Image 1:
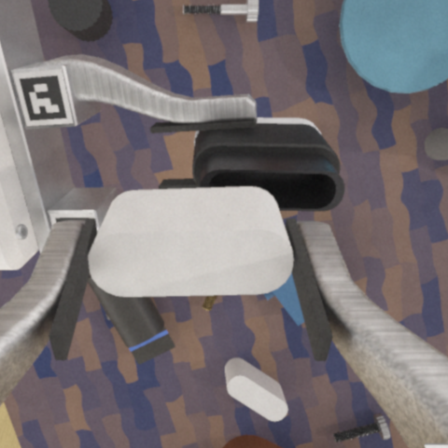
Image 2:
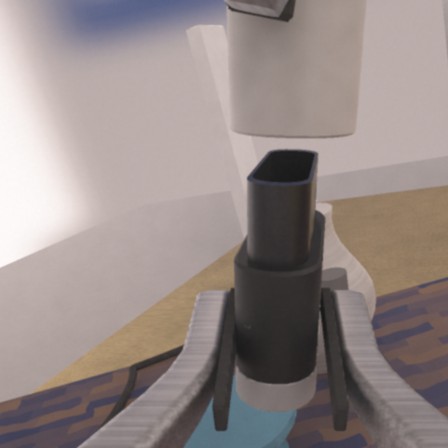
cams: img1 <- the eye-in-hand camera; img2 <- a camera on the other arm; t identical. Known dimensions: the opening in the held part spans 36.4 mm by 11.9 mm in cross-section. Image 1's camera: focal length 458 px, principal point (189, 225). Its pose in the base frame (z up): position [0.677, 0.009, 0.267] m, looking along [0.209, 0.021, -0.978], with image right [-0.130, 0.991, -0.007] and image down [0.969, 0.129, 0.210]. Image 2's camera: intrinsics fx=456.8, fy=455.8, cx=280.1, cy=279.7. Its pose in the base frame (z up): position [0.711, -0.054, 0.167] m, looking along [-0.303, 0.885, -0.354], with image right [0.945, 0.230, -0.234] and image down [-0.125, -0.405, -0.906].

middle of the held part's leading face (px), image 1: (192, 216)
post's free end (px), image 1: (271, 190)
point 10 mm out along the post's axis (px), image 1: (276, 208)
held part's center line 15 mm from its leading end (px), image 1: (190, 249)
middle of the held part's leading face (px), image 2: (295, 120)
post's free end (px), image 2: (287, 163)
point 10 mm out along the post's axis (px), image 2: (288, 106)
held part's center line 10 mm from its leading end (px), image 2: (298, 38)
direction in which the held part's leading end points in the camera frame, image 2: [-0.02, 0.91, 0.41]
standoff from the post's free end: 9.5 mm
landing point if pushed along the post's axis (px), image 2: (293, 188)
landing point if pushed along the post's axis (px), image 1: (194, 199)
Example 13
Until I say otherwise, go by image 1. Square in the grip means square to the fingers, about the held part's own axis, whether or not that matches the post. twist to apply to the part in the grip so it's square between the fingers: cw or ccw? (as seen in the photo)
cw
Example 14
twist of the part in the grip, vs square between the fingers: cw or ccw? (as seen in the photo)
ccw
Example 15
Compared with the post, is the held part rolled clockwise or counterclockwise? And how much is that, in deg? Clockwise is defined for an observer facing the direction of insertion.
3° counterclockwise
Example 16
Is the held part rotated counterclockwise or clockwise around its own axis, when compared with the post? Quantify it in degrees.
3° counterclockwise
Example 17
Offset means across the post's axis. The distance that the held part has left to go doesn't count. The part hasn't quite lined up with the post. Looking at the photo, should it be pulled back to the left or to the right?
It should be pulled back to the right.
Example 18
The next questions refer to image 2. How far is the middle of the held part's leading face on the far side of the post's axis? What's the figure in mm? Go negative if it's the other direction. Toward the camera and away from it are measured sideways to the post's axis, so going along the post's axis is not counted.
-19.0
